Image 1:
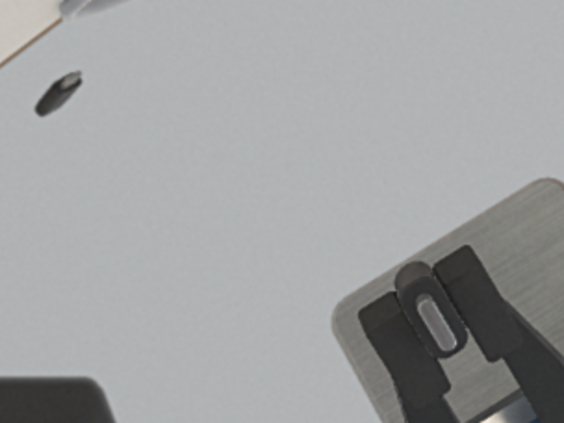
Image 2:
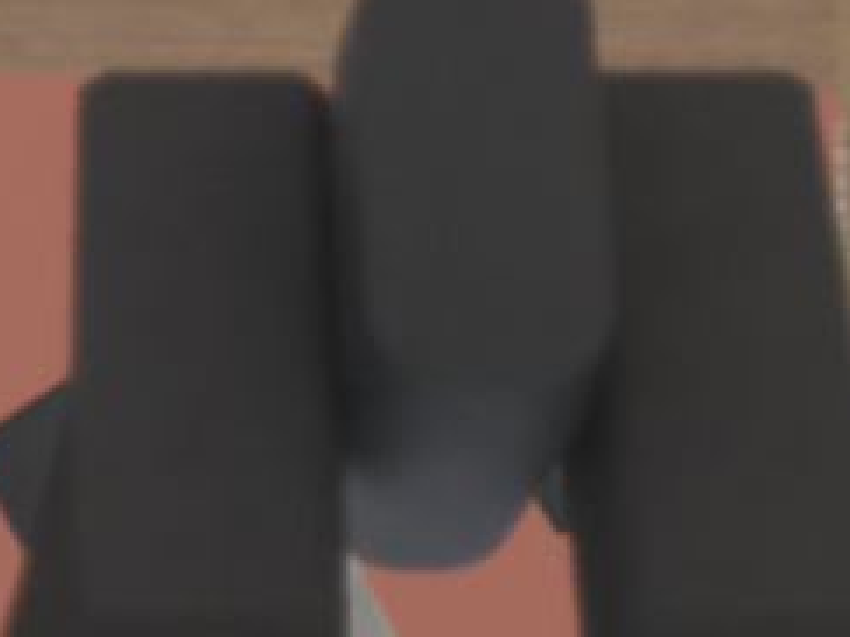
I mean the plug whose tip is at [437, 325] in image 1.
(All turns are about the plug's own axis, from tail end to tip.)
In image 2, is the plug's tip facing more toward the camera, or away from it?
away
